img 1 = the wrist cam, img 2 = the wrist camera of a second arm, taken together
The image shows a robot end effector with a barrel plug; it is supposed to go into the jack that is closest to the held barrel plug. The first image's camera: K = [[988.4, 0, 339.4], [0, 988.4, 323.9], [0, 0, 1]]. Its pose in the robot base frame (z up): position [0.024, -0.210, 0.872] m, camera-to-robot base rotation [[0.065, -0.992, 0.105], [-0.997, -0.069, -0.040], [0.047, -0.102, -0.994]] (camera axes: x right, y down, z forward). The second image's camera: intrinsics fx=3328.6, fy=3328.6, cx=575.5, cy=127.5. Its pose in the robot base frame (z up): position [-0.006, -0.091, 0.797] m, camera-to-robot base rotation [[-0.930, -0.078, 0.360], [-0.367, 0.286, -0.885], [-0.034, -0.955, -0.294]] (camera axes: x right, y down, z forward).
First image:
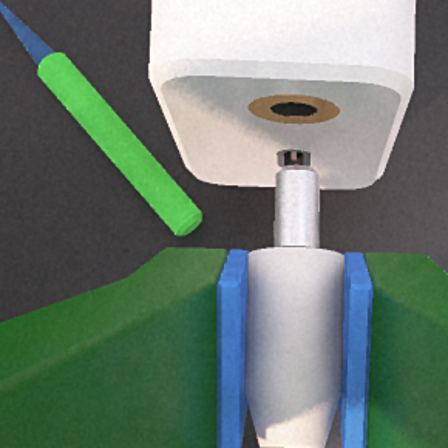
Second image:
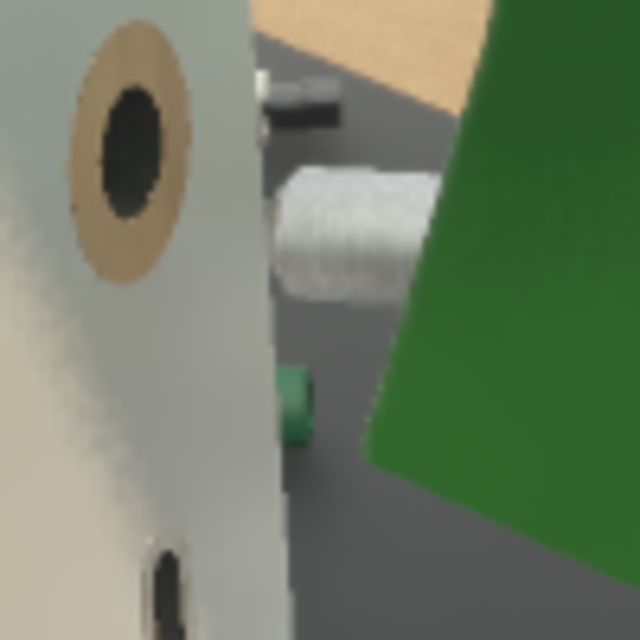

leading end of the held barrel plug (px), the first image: [298, 169]
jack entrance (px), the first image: [294, 109]
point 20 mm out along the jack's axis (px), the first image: [288, 272]
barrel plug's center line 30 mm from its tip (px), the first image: [292, 411]
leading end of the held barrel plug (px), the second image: [284, 231]
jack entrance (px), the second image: [131, 152]
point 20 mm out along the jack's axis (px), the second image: [580, 187]
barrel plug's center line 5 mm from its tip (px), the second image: [395, 239]
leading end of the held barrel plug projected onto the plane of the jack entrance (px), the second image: [144, 219]
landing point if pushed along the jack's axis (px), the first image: [299, 118]

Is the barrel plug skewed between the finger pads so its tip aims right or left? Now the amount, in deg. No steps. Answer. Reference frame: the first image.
0 deg

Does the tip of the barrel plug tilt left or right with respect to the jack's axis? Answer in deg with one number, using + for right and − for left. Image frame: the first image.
-1

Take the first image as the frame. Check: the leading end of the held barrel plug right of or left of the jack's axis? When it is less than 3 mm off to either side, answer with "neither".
neither

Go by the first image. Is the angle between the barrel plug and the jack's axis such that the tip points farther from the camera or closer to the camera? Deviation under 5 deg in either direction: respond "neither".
neither

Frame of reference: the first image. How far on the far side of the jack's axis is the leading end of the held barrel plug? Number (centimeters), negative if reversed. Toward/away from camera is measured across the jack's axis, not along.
+0.32

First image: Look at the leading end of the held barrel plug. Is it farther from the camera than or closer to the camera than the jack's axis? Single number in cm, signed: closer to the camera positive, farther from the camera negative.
-0.32

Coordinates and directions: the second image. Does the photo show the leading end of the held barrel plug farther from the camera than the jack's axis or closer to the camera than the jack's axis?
farther

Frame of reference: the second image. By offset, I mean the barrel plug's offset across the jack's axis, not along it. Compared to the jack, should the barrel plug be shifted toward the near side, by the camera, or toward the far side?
Toward the near side, 1.8 mm.

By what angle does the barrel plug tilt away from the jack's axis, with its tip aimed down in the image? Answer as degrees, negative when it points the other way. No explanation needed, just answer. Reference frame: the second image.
+1
